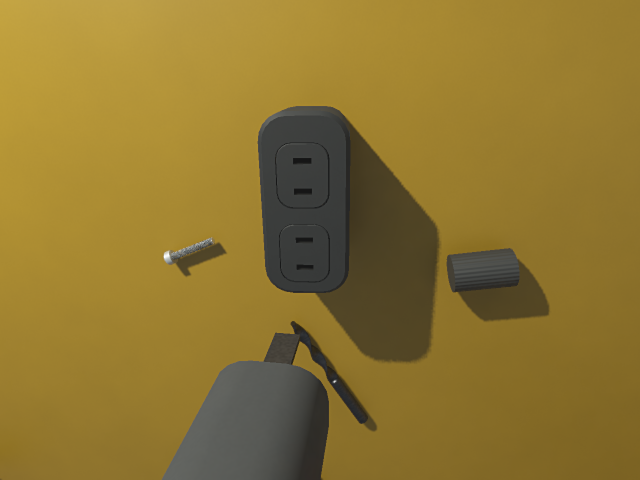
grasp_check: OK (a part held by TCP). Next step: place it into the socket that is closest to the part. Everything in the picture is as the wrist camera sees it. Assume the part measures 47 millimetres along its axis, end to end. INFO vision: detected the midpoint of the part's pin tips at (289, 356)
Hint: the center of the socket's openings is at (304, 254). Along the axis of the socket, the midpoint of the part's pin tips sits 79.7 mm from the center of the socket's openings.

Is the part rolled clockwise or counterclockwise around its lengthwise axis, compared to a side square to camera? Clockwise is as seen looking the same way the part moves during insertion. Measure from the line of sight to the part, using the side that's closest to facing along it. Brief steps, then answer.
Across its tip, its midline runs from (277, 355) to (301, 357)
Square to the camera, that would run from (277, 352) to (300, 360)
So it's rolled about 17° counterclockwise
=> Counterclockwise
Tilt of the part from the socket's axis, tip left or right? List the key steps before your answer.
Tip at (289, 356)
30 mm back along its center line: (256, 454)
If it were straight, that would be at (268, 451)
The difference has a component of 11.5 px left
At about 5.25 px/mm, that's 11.5 / 5.25 = 2.2 mm
Its back end leans asin(2.2 / 30) = 4° that way, so its tip points right
=> Right
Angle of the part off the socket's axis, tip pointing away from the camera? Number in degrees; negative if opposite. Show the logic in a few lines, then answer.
Tip at (289, 356)
30 mm back along its center line: (256, 454)
If it were straight, that would be at (268, 451)
The difference has a component of 6.7 px away from the camera
At about 3.99 px/mm, that's 6.7 / 3.99 = 1.7 mm
Its back end leans asin(1.7 / 30) = 3° that way, so its tip points towards the camera
=> -3
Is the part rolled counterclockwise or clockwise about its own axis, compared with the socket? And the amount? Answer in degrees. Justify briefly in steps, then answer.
Across its tip, its midline runs from (277, 355) to (301, 357)
Matched to the socket, that would run from (277, 355) to (301, 357)
So it's rolled about 0°
=> 0°
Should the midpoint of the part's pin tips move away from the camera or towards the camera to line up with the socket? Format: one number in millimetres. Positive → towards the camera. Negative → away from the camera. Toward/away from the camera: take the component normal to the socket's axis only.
-5.0
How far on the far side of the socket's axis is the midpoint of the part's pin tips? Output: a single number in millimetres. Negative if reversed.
-5.0
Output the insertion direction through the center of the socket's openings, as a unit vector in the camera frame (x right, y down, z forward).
[0.06, -0.34, 0.94]
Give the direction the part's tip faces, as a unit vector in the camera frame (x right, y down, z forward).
[0.14, -0.37, 0.92]
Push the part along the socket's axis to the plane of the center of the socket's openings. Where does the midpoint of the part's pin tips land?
(312, 245)
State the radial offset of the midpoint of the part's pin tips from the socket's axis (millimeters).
5.6 mm
